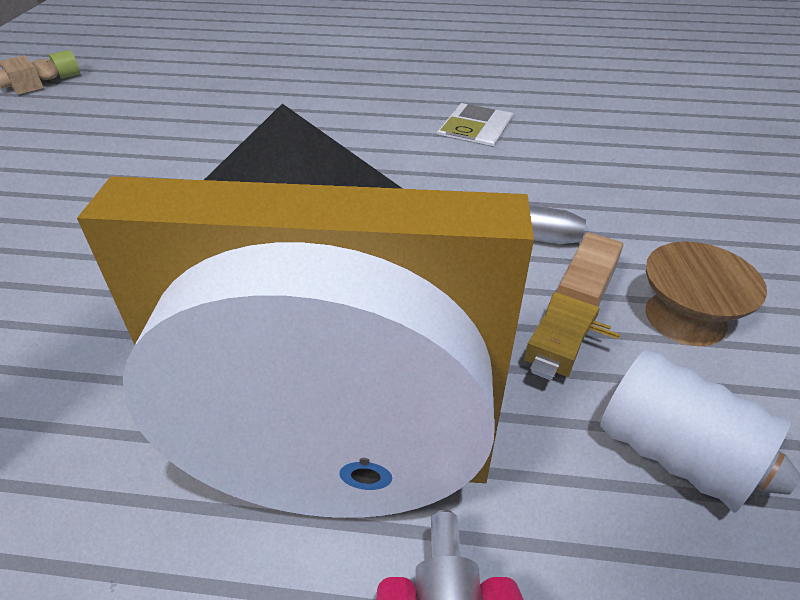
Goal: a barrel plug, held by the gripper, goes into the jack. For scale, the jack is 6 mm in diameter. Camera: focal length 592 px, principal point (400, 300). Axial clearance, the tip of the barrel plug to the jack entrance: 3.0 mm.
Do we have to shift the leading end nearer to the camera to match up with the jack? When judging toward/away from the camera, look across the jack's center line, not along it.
Yes
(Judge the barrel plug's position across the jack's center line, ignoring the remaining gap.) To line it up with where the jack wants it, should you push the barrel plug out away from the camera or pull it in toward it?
Pull in
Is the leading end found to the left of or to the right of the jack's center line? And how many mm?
Right, 16.4 mm
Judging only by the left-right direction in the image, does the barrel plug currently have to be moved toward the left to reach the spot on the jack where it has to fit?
Yes
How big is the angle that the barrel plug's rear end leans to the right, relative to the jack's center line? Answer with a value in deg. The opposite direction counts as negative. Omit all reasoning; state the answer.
4
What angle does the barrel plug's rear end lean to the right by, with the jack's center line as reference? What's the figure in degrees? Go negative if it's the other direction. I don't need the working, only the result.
4
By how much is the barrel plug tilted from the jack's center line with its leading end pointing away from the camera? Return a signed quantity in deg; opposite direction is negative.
0
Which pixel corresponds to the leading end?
(443, 514)
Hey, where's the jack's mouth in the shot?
(365, 476)
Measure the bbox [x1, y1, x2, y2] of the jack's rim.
[351, 468, 380, 483]
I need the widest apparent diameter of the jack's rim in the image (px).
30 px
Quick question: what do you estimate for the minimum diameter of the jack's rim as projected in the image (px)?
15 px
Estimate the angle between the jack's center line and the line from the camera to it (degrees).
60°
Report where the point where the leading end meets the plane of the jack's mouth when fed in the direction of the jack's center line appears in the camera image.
(444, 500)
